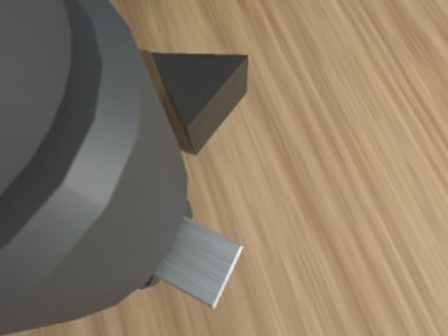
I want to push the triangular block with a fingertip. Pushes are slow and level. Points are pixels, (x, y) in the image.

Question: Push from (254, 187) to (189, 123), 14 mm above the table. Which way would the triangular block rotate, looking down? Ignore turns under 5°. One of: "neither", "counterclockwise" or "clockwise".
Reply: clockwise
